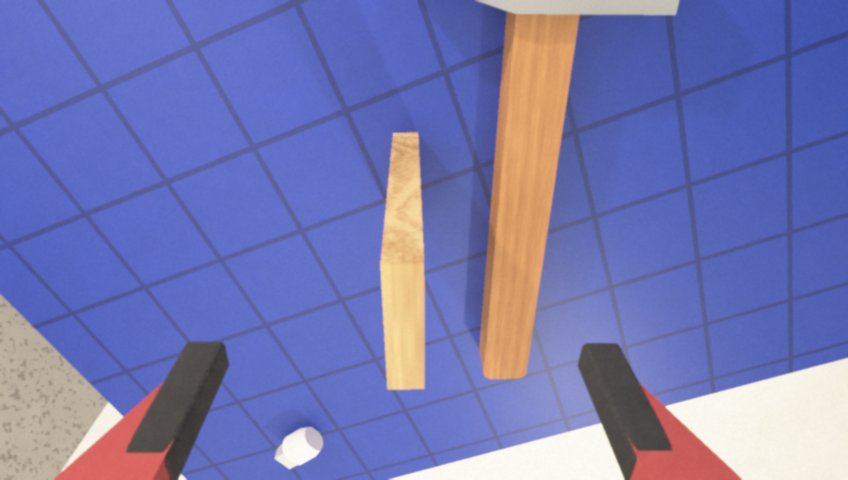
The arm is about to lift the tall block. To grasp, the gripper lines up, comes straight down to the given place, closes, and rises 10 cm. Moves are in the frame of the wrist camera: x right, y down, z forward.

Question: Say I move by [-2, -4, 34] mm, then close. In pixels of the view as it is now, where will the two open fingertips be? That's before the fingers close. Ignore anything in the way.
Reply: [263, 315] and [538, 317]

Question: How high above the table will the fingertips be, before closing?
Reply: 111 mm

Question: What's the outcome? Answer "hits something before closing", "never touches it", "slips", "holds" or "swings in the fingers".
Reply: holds

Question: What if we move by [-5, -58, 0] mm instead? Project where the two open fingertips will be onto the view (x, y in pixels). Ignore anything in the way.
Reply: [209, 116] and [561, 123]

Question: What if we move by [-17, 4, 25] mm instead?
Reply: [205, 347] and [496, 348]
